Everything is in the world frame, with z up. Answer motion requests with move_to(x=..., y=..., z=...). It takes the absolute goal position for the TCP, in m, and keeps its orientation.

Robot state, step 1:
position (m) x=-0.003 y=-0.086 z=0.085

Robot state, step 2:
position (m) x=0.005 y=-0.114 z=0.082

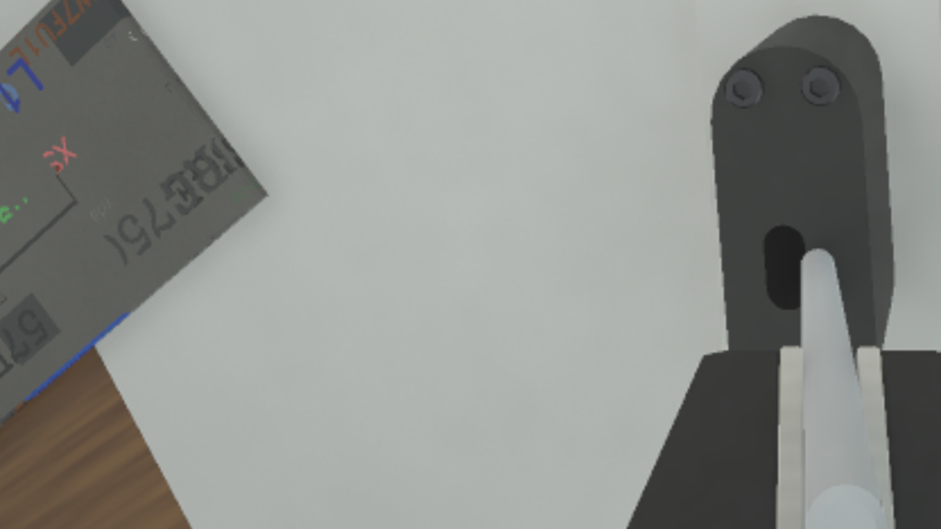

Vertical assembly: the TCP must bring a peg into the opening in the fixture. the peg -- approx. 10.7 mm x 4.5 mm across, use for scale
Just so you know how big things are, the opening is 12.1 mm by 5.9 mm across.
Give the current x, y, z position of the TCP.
x=0.005 y=-0.114 z=0.082
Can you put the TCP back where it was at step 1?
move_to(x=-0.003, y=-0.086, z=0.085)
